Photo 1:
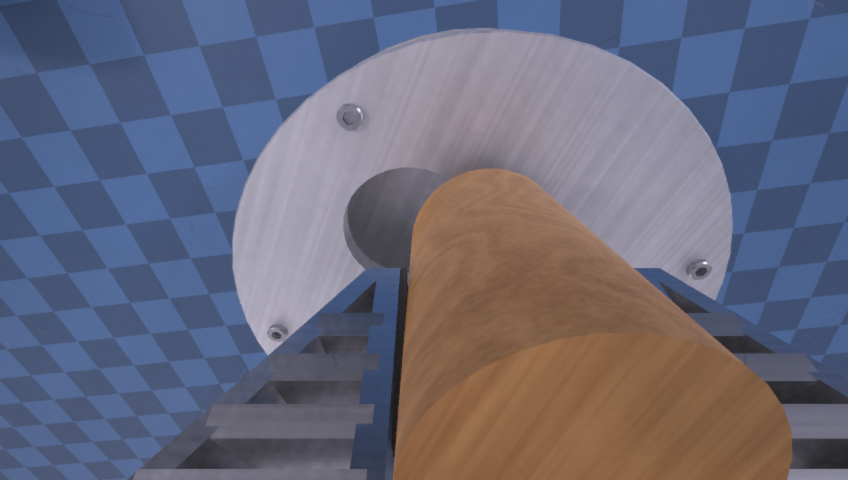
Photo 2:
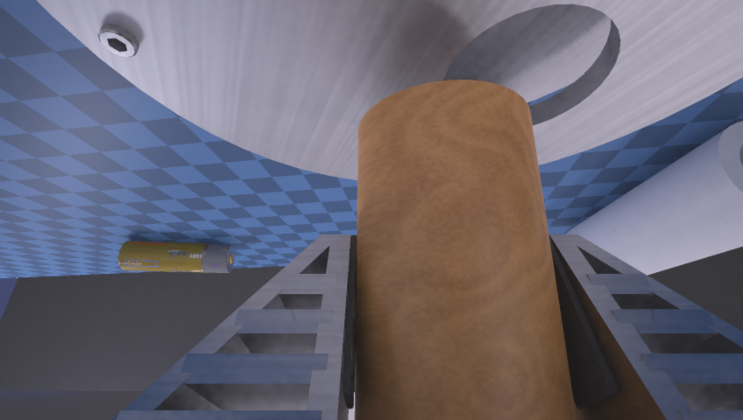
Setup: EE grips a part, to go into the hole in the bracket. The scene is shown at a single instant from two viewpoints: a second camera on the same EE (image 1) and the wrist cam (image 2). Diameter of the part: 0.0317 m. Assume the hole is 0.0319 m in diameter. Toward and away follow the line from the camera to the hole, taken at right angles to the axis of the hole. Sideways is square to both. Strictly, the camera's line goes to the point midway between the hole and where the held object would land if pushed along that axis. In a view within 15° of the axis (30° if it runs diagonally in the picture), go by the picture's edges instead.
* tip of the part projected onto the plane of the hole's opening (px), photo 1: (480, 221)
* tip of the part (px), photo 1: (486, 242)
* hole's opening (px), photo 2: (523, 81)
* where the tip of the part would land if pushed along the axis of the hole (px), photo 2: (435, 92)
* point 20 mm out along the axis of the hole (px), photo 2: (545, 169)
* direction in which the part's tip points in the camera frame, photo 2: [0.00, -0.96, 0.28]
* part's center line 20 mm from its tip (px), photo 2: (446, 234)
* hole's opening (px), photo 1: (409, 231)
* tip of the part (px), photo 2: (440, 132)
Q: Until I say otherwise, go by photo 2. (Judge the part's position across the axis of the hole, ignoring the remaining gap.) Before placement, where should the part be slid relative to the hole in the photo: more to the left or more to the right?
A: It should be slid more to the right.
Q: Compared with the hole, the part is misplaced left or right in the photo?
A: Left
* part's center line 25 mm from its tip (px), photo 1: (510, 304)
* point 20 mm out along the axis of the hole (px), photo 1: (405, 280)
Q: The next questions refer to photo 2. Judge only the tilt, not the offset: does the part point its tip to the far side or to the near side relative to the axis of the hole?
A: near side
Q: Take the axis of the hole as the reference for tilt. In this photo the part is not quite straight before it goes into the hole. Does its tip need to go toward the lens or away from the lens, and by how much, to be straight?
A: Away from the lens, 7°
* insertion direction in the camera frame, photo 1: [0.01, -0.49, 0.87]
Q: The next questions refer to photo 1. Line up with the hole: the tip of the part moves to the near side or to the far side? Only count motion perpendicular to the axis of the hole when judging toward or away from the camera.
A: far side
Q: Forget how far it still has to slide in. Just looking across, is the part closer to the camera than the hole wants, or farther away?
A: closer
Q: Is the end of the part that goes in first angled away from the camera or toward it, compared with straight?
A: away
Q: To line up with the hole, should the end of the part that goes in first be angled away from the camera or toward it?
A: toward
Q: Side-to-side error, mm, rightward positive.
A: 17 mm
